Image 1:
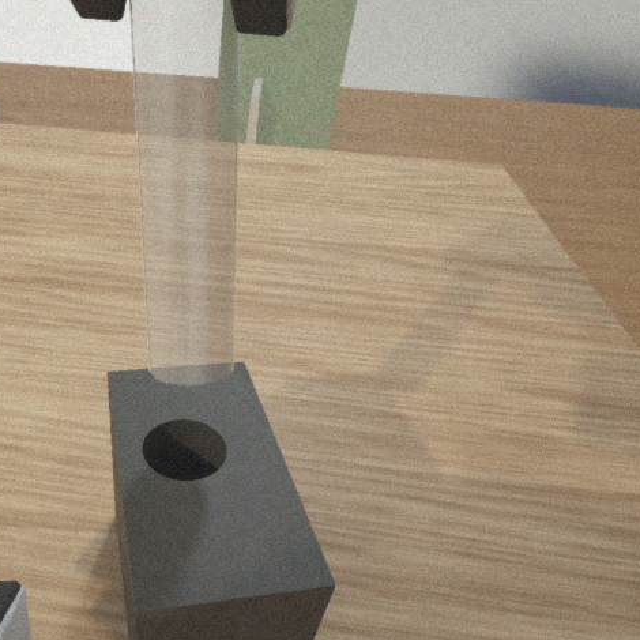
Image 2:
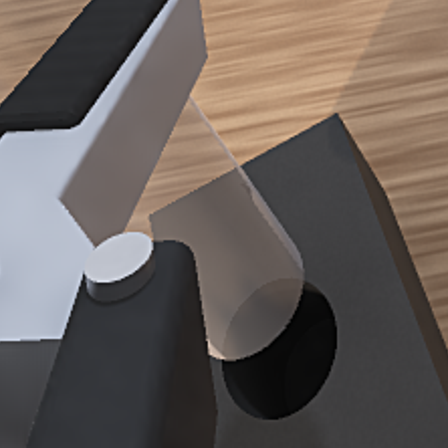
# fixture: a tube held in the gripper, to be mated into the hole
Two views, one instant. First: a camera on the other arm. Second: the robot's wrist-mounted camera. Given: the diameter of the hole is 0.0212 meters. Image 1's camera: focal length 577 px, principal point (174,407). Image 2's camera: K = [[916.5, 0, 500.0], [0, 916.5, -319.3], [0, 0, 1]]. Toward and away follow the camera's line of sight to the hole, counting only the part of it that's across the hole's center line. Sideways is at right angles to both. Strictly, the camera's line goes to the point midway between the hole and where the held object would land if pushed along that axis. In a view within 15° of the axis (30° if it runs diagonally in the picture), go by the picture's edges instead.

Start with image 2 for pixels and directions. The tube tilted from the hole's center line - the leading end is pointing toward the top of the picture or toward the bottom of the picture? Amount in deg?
8° down

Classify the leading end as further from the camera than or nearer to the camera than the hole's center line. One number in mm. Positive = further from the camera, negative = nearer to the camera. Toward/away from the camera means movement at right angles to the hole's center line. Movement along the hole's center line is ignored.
+2.9

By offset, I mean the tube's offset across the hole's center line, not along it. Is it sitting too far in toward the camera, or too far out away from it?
Too far out away from it

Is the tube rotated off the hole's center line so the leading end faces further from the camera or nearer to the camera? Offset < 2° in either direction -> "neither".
nearer

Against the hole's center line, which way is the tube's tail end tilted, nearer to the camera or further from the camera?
further
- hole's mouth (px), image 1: (184,448)
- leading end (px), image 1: (191,371)
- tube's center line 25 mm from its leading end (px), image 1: (189,263)
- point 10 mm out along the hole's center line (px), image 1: (186,419)
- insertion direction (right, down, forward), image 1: [-0.03, 0.74, 0.67]
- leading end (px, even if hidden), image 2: (249,294)
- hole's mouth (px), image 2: (279,345)
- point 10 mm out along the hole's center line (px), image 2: (265,338)
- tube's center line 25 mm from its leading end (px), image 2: (193,224)
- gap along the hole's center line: 20.9 mm
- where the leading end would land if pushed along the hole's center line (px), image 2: (279,314)
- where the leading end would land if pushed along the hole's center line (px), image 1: (186,434)

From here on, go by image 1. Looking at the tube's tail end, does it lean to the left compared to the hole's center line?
yes

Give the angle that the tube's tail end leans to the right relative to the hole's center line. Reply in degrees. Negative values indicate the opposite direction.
-4

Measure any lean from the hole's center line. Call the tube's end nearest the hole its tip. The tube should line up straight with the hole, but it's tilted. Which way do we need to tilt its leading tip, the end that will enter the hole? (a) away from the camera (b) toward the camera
a

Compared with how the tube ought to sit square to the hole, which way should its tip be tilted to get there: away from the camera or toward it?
Away from the camera

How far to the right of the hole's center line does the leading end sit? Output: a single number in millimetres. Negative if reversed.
+0.4
